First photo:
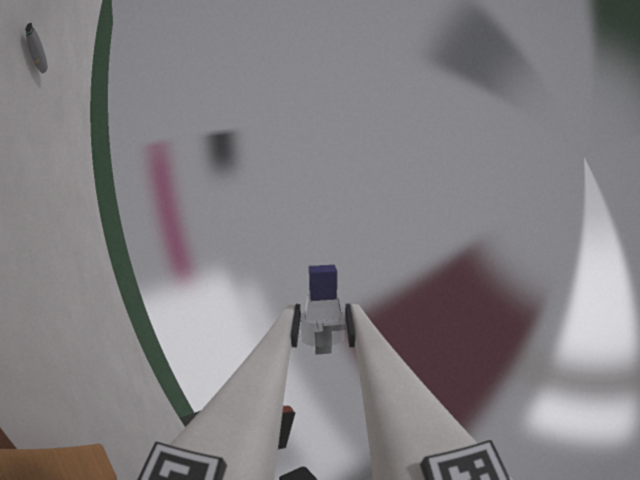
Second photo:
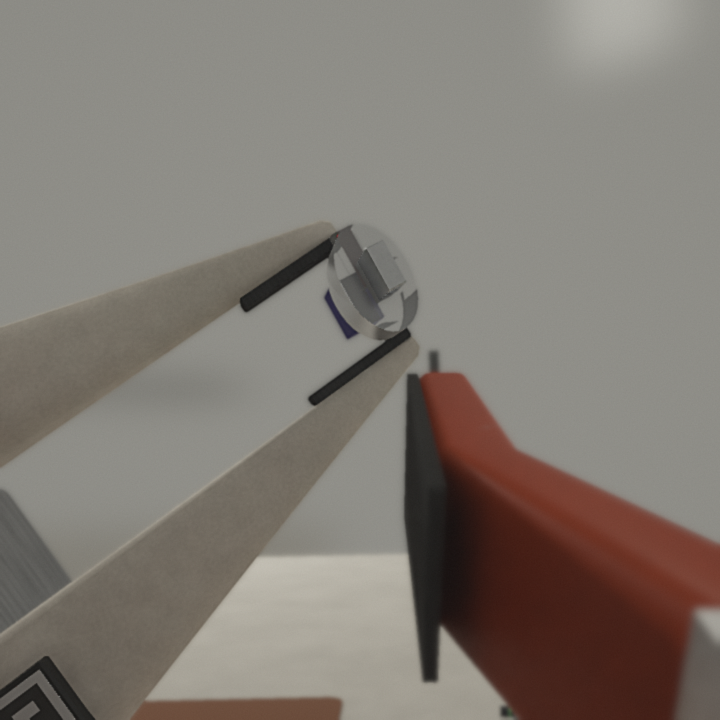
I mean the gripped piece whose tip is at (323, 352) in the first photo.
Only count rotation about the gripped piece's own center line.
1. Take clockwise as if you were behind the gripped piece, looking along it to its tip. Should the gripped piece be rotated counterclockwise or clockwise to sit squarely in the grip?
Clockwise
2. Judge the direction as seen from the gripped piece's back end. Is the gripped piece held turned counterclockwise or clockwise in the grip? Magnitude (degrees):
Counterclockwise, 7°
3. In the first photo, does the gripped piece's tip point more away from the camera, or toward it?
Away
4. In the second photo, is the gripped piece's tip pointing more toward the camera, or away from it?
Toward
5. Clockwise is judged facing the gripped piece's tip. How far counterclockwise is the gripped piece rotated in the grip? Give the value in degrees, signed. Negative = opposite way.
-7
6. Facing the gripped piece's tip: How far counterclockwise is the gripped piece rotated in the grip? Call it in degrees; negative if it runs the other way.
-7
